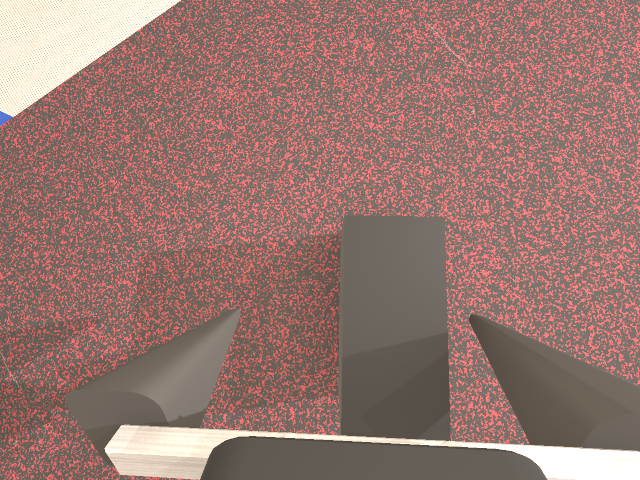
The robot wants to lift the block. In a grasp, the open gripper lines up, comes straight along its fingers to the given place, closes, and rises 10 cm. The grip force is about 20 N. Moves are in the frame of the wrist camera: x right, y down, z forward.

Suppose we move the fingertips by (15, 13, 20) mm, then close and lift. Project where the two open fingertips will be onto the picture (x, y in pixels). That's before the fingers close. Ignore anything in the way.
(281, 326) and (476, 331)

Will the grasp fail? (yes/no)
no

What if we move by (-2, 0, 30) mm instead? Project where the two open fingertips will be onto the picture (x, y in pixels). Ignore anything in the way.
(253, 296) and (431, 299)

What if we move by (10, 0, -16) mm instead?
(251, 325) and (524, 332)

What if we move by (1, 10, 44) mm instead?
(265, 307) and (427, 311)

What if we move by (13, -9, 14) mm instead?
(275, 286) and (479, 289)

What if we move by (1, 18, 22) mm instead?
(254, 334) and (444, 340)

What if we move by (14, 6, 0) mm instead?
(271, 327) and (502, 333)

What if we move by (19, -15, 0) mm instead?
(283, 278) and (514, 281)
